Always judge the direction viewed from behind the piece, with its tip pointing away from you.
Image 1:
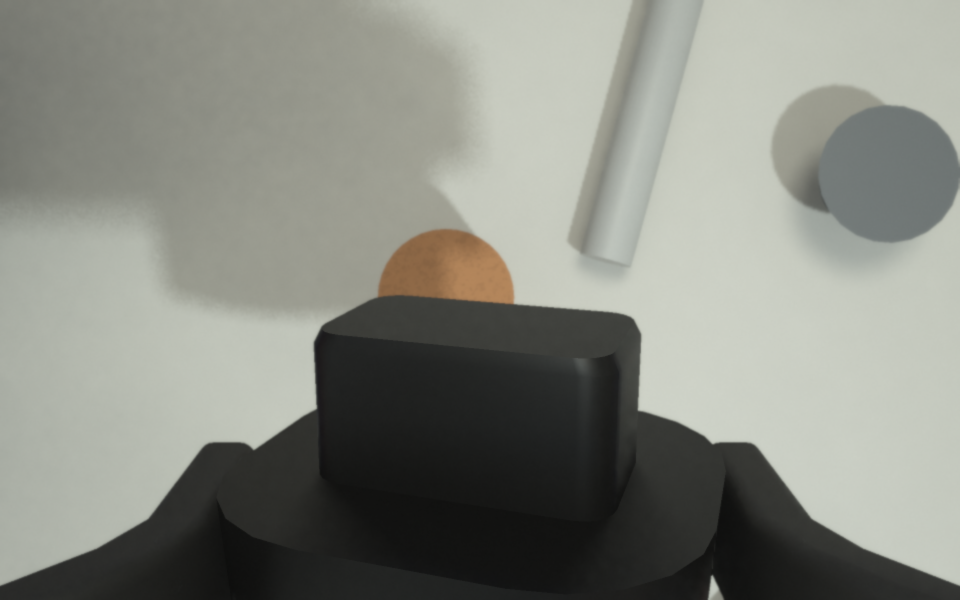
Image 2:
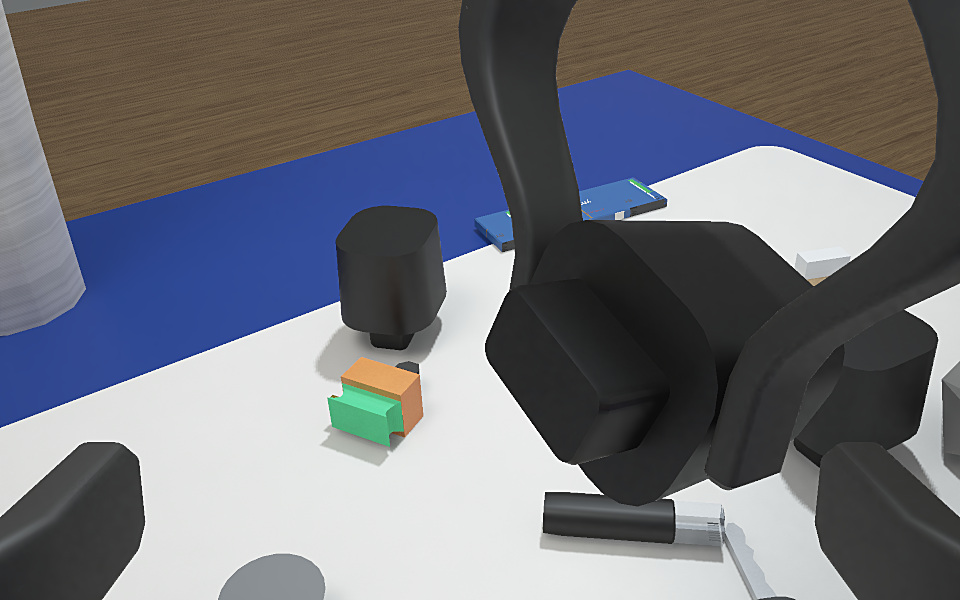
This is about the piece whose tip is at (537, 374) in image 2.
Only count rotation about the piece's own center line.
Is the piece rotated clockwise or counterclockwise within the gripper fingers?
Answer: counterclockwise
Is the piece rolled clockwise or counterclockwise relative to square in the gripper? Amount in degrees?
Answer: counterclockwise, 19 degrees
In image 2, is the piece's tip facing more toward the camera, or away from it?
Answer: toward
